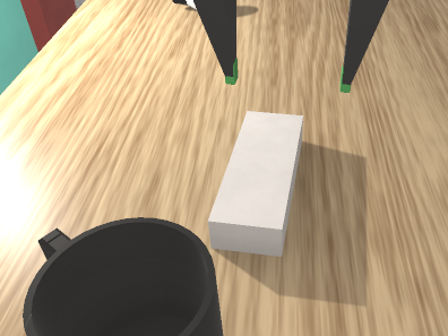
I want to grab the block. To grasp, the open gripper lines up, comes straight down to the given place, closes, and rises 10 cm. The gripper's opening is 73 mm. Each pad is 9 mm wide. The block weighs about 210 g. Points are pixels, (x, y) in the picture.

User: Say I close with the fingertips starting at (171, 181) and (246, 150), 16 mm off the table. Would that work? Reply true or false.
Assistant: false
